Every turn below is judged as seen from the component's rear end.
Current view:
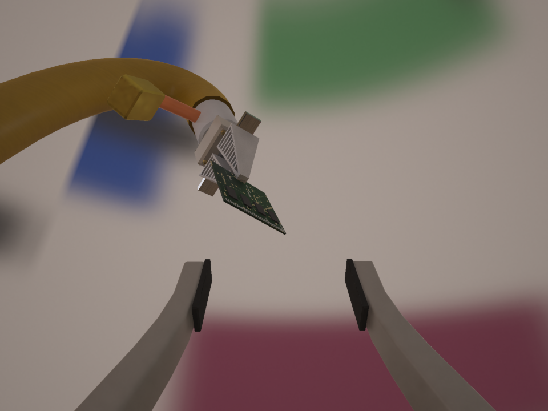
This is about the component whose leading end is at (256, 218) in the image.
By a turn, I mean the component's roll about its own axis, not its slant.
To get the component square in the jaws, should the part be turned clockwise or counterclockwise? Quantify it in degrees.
6° clockwise

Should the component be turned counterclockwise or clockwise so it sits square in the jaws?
clockwise
